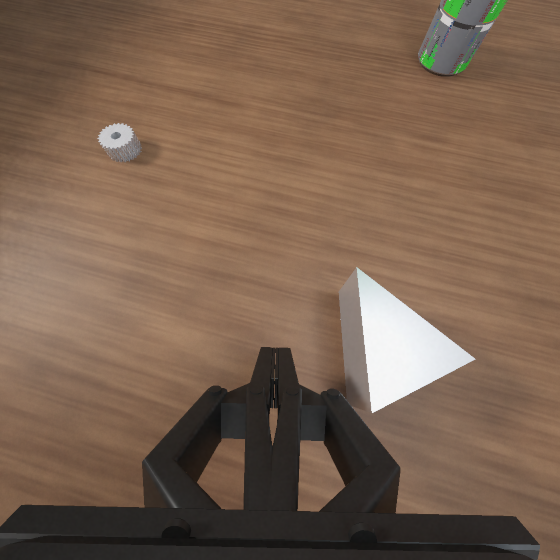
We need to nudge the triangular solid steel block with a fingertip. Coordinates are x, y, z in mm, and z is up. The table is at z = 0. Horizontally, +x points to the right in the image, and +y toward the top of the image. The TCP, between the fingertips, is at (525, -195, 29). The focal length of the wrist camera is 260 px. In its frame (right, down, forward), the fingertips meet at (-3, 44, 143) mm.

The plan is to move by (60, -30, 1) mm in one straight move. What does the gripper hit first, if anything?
The triangular solid steel block

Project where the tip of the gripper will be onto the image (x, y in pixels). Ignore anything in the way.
(392, 421)

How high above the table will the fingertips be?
30 mm

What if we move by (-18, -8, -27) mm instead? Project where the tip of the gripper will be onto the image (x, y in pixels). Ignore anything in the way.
(246, 374)
